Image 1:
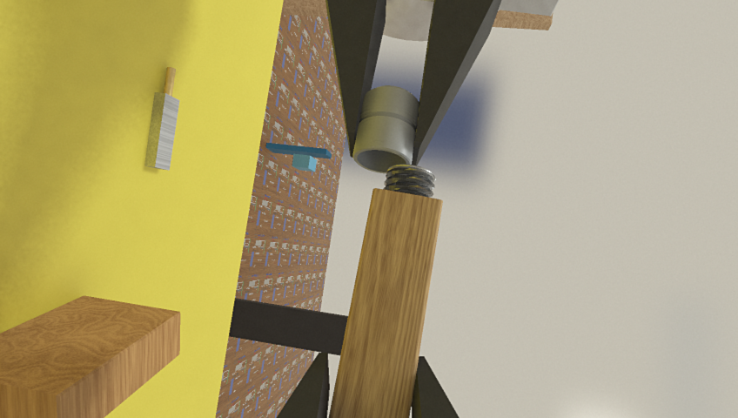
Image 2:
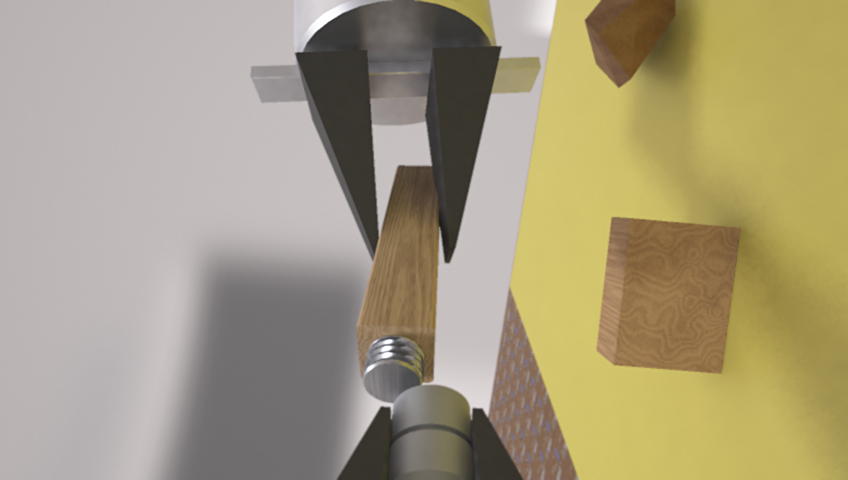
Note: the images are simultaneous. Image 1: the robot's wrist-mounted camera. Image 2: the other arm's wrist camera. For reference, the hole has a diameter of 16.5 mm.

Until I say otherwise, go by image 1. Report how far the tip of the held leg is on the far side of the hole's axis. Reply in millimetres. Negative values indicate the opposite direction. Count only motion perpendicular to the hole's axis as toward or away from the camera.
-4.1
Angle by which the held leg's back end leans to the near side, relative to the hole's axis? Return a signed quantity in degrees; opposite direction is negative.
-2
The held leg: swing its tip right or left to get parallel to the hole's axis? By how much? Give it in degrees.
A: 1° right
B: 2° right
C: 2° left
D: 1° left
C
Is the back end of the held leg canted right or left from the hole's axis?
Left
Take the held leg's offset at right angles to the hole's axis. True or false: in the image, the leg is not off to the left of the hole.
True
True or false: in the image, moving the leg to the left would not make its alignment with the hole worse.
True
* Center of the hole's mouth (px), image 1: (381, 161)
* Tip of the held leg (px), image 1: (411, 173)
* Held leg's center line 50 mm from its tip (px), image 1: (382, 335)
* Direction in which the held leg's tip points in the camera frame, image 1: [0.19, -0.94, 0.28]
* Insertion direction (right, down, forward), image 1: [0.16, -0.93, 0.32]
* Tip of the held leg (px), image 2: (392, 383)
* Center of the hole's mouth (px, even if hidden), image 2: (431, 409)
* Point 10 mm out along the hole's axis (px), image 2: (431, 378)
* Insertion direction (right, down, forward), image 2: [-0.02, 0.56, -0.83]
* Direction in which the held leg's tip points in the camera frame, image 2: [-0.05, 0.52, -0.85]
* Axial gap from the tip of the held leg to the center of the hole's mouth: 4.5 mm
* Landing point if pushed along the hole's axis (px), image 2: (391, 398)
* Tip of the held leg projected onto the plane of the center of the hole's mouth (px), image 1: (413, 160)
